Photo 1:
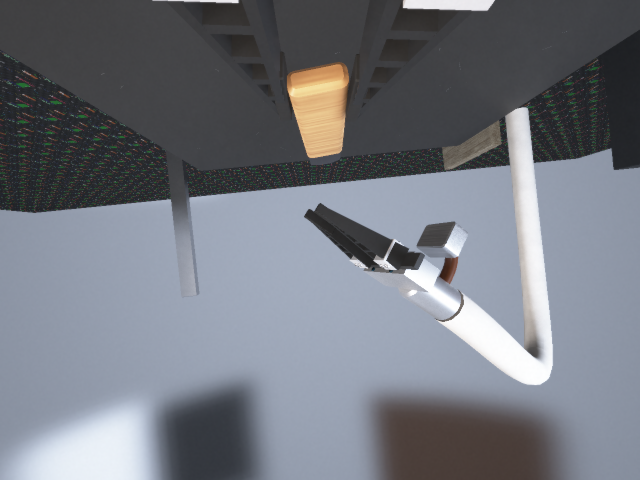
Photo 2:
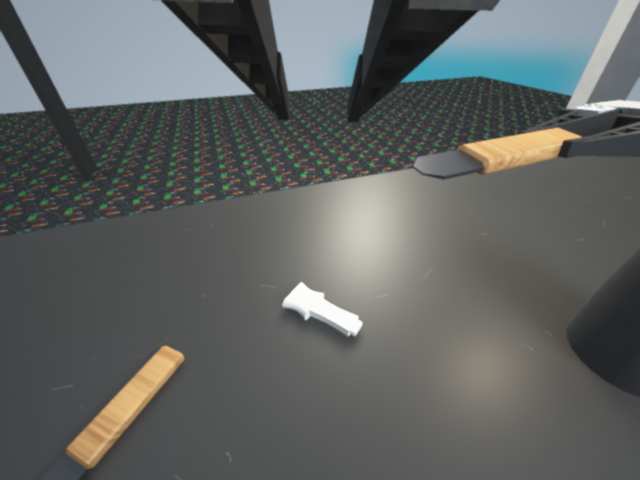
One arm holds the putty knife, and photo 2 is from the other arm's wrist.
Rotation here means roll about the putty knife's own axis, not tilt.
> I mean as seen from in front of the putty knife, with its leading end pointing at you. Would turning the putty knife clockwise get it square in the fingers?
No
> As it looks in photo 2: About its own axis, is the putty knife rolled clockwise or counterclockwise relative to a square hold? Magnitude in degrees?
Clockwise, 11°
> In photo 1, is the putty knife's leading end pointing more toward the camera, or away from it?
Away
